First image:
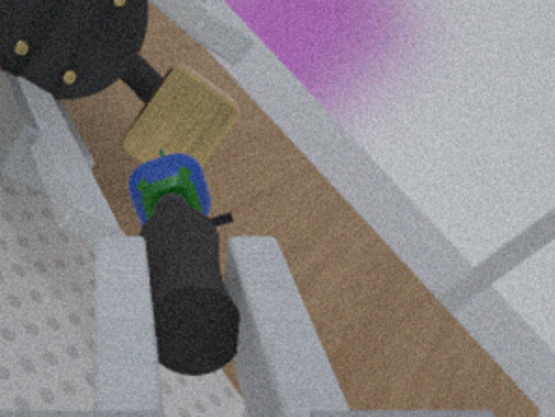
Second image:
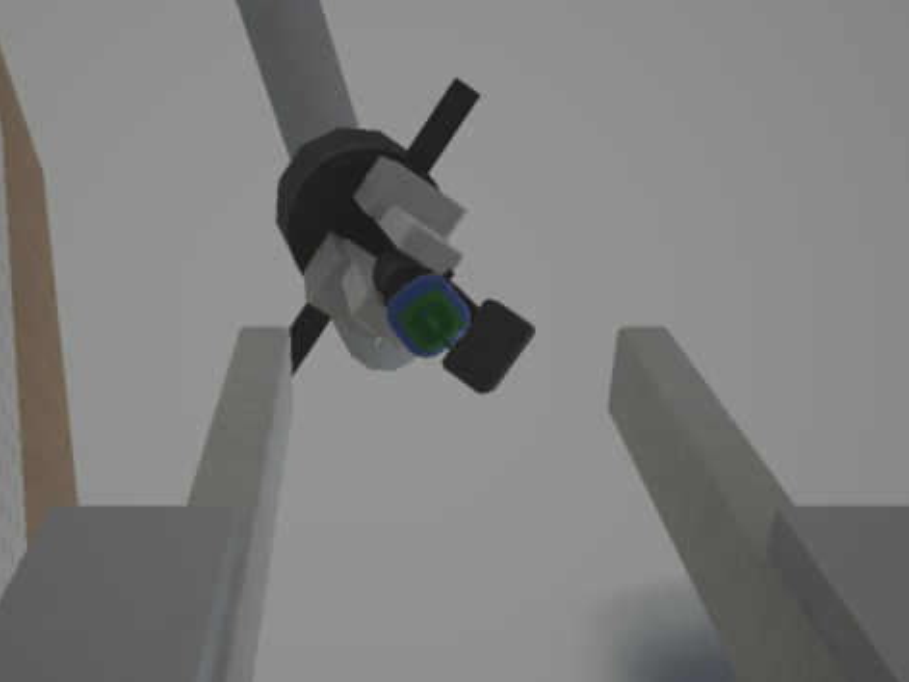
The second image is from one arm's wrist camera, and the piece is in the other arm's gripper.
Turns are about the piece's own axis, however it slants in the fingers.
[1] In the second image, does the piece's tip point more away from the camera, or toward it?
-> Toward
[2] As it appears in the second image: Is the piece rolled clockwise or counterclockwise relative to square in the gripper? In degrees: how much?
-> 18.7 degrees clockwise
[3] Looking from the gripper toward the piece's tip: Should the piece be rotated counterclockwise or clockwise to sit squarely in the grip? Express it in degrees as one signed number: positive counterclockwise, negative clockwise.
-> -18.7
